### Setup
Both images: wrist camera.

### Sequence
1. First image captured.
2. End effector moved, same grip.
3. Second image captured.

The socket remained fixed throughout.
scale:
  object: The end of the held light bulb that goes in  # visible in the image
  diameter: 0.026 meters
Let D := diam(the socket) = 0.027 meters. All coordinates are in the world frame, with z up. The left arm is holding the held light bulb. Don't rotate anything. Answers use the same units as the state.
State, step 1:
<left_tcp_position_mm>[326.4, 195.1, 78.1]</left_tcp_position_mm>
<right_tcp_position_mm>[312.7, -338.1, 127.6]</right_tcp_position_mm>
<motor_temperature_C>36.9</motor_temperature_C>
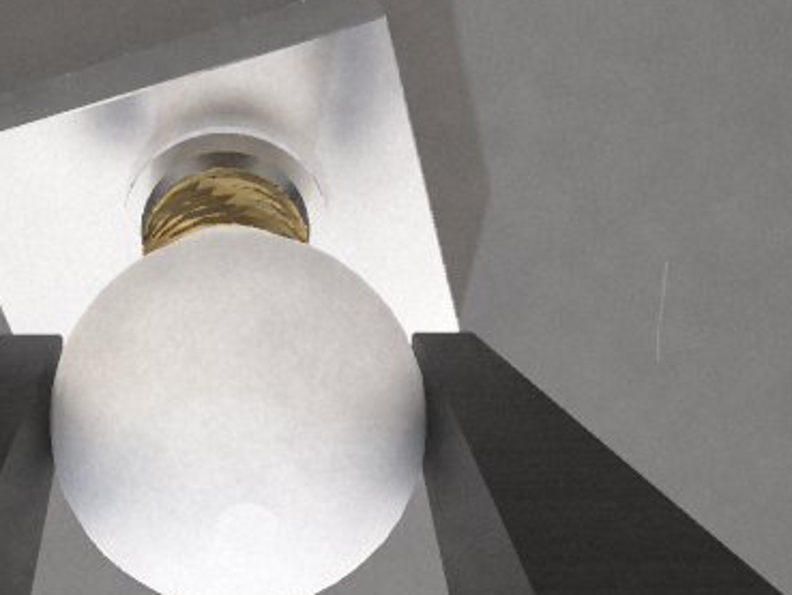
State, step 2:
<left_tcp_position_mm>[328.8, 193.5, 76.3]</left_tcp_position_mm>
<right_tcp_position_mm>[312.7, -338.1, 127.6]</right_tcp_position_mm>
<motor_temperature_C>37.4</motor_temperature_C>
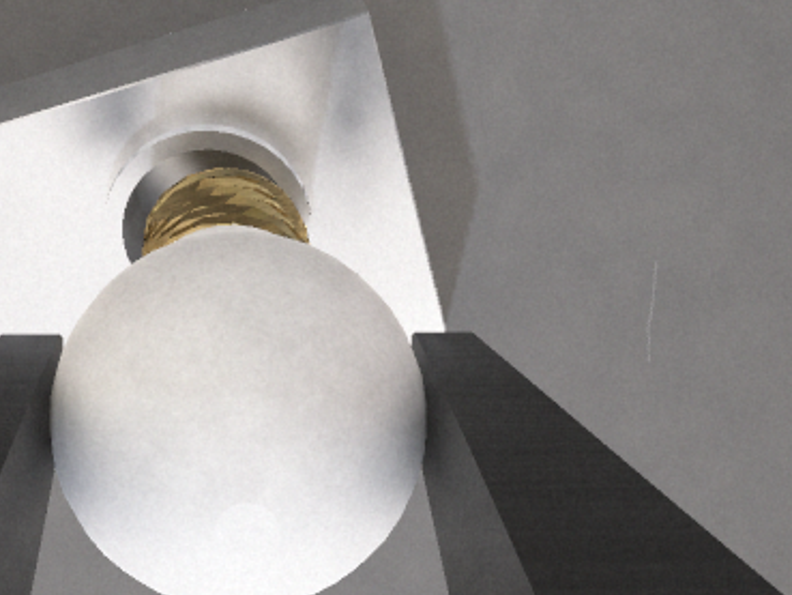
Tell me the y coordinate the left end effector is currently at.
193.5 mm
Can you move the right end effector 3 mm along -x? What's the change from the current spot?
[-3.0, 0.0, 0.0]
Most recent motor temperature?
37.4 C
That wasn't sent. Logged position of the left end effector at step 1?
[326.4, 195.1, 78.1]
